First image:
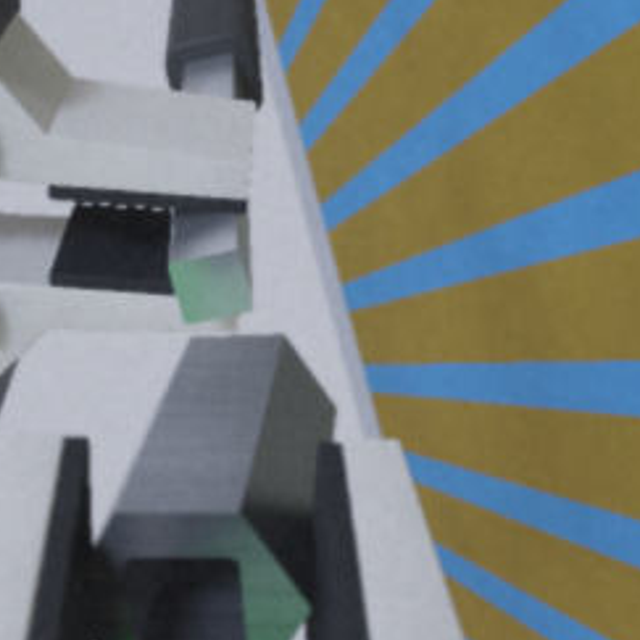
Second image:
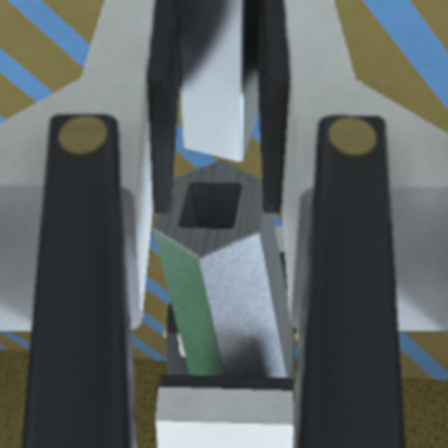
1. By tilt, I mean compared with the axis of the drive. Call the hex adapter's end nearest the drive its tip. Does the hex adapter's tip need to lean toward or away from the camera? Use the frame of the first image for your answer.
It needs to lean toward the camera.
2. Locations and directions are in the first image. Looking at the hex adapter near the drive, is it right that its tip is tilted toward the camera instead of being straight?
No
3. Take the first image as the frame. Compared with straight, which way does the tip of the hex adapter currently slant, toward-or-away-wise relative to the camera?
Away from the camera
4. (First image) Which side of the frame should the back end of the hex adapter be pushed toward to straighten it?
Right
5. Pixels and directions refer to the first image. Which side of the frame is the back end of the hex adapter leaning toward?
Left
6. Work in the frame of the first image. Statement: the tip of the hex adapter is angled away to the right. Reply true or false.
true
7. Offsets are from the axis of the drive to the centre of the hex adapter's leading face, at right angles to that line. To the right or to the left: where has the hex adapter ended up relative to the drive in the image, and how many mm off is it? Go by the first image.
To the right, 3.9 mm
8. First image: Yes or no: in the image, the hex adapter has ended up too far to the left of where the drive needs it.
No
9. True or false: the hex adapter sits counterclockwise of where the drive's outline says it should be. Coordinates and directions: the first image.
False.
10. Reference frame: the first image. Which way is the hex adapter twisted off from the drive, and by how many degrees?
Clockwise, 7.4°
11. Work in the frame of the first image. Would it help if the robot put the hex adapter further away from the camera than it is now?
No
